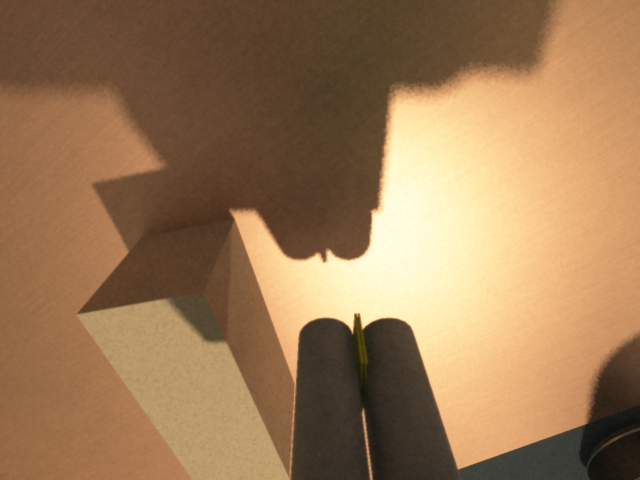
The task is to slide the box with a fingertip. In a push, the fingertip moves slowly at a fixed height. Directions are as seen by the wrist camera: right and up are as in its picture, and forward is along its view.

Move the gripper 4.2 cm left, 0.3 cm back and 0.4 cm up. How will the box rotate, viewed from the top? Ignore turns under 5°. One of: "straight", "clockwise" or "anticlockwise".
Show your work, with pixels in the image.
The push goes from (354, 344) to (185, 330).
In the image, it goes mostly left.
The center of mass is at (216, 359). Projected to the push's height, it's at (205, 397).
The push's line passes above the center of mass.
Pushing left, above the center of mass, turns it counterclockwise.
Answer: anticlockwise

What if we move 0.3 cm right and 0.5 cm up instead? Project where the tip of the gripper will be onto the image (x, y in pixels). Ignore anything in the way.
(365, 324)

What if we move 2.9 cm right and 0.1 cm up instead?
(467, 339)

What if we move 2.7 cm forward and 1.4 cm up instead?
(346, 277)
